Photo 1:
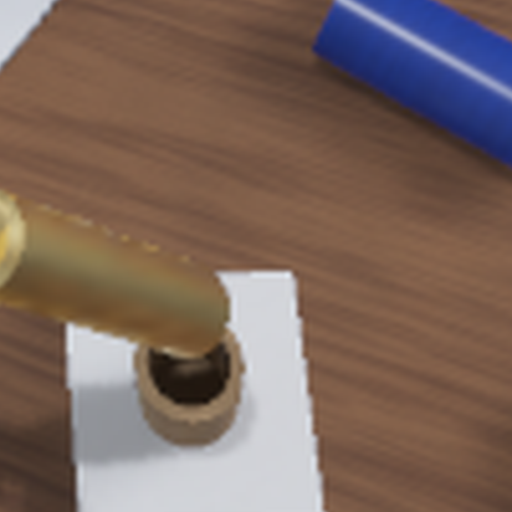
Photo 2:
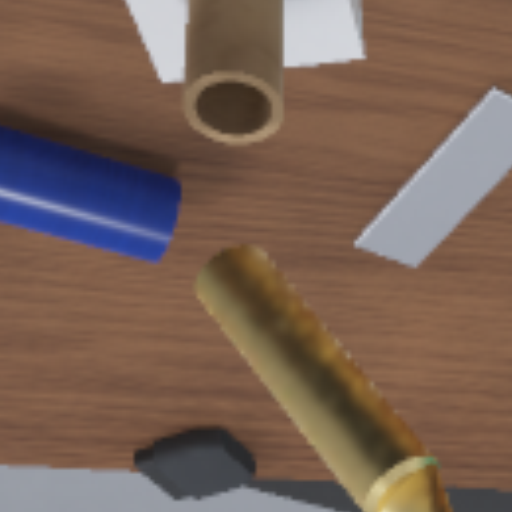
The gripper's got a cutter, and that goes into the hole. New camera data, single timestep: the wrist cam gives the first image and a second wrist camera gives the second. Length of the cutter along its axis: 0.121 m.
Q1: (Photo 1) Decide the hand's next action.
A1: Tilt the cutter's rear end 29° to the right, pivoting on its leading end. Move the cutter 0.7 mm to the left and 0.9 mm toward the bottom of the picture. Then slide it straight in.
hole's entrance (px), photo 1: x=188, y=363
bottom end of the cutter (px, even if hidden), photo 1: x=193, y=311
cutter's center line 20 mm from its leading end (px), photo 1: x=120, y=286
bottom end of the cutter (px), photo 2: x=228, y=271
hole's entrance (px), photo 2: x=234, y=108
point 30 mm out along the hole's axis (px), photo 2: x=232, y=233
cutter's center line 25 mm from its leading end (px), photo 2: x=305, y=367
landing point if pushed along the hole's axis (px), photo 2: x=231, y=112
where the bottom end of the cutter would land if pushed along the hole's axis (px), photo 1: x=192, y=357
